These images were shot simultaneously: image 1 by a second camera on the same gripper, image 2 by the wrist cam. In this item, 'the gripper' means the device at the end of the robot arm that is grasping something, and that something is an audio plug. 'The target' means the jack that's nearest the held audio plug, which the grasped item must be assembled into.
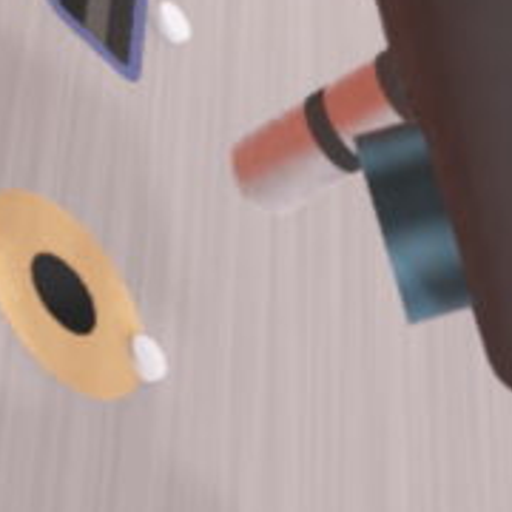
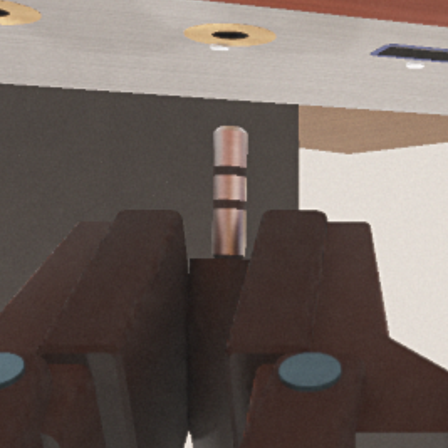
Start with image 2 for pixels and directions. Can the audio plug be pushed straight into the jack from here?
Yes. It's lined up and straight, so guide it straight in.
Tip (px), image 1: (250, 183)
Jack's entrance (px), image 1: (63, 294)
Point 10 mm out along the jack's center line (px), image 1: (256, 177)
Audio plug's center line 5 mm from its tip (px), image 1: (348, 124)
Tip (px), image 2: (230, 128)
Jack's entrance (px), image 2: (230, 34)
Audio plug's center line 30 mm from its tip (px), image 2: (226, 409)
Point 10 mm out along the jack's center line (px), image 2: (231, 131)
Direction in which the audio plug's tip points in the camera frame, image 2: [0.02, -1.00, -0.05]
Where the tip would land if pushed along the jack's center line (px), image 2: (229, 34)
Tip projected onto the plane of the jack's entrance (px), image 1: (63, 295)
